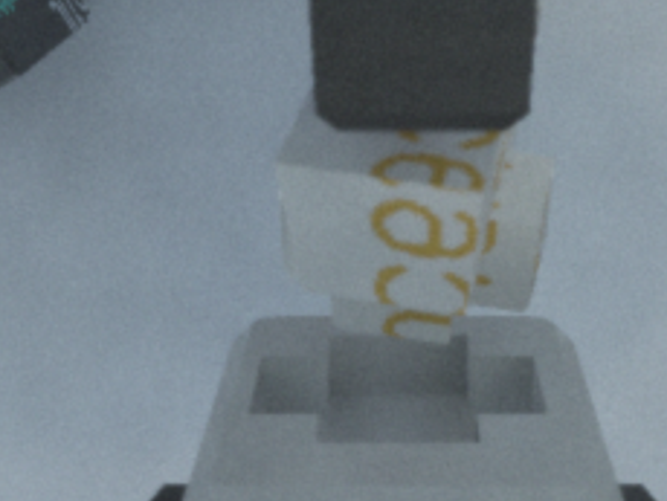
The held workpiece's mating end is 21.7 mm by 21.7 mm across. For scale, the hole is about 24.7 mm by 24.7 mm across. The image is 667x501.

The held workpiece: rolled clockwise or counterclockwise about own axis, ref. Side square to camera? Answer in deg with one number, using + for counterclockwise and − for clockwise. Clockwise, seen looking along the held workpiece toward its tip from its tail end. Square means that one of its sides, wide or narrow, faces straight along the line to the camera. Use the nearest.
-11
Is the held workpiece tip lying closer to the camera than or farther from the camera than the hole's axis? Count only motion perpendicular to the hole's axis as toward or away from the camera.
farther
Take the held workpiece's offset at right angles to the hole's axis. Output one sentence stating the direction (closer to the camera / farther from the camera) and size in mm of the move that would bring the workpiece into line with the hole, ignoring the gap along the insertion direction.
Move it 7.8 mm closer to the camera.
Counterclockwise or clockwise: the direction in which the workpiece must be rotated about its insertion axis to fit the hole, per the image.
counterclockwise
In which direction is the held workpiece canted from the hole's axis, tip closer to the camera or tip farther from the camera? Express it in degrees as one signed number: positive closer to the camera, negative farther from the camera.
-21
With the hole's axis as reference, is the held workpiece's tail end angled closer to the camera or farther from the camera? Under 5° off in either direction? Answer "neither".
closer
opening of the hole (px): (397, 383)
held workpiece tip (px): (416, 261)
